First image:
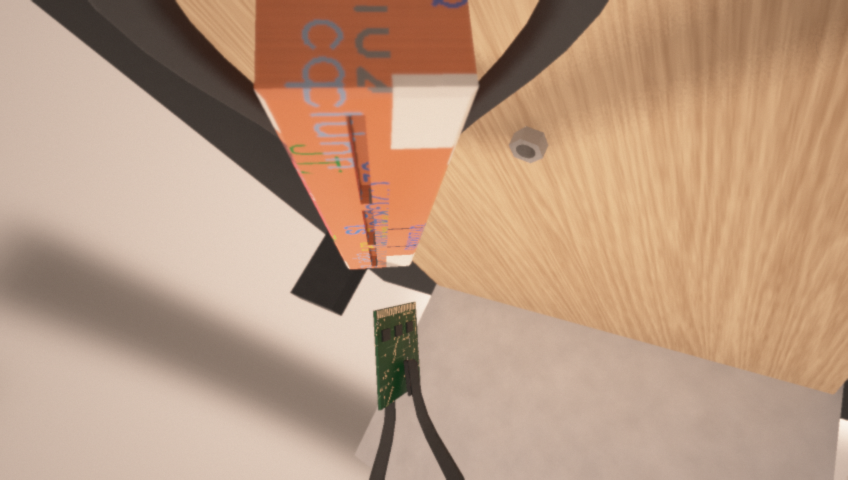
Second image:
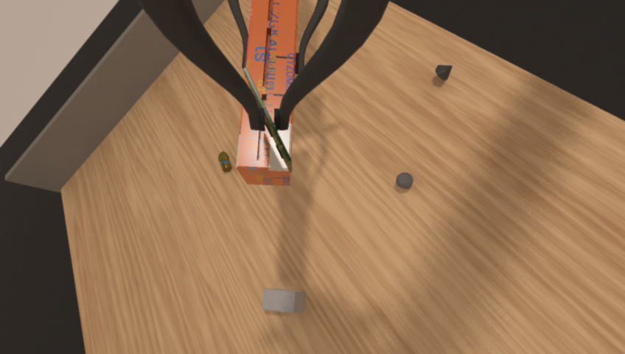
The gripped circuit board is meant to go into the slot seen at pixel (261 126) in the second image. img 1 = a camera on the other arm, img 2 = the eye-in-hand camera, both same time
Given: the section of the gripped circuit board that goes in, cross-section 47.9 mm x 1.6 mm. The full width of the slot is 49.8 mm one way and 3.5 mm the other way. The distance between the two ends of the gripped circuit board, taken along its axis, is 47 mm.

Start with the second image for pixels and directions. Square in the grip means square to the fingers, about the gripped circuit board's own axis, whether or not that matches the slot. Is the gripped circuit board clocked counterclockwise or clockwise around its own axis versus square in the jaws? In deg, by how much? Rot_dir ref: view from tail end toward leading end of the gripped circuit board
Counterclockwise, 25°
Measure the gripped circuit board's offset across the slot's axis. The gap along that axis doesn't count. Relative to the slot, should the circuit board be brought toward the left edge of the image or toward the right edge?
It should be brought toward the left edge.
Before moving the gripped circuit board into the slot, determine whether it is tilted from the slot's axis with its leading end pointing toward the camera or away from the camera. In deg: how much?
Away, 8°
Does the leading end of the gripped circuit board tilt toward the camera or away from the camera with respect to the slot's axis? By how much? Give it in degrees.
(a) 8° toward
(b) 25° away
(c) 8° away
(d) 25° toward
c
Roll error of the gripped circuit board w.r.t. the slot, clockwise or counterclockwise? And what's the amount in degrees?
Counterclockwise, 29°
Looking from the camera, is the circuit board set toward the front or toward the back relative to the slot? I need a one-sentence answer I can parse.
It is set toward the front.
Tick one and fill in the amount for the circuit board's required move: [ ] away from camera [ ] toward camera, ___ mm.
Away from camera, 19 mm
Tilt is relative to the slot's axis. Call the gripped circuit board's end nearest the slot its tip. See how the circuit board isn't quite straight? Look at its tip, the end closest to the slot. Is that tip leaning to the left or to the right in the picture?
Right
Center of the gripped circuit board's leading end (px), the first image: [396, 305]
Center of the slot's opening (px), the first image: [373, 258]
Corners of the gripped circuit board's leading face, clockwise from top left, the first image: [373, 310], [412, 301], [415, 301], [376, 310]
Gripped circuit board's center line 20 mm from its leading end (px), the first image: [398, 343]
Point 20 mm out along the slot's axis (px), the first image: [375, 298]
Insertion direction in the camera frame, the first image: [-0.08, -0.97, 0.22]
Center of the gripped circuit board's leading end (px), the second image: [273, 137]
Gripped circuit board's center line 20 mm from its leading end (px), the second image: [271, 128]
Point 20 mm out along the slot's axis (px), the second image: [258, 113]
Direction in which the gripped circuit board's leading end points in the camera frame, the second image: [-0.06, 0.10, 0.99]
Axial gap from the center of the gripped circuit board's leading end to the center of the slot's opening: 23 mm
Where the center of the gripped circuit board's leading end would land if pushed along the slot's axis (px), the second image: [275, 149]
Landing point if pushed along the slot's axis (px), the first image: [393, 262]
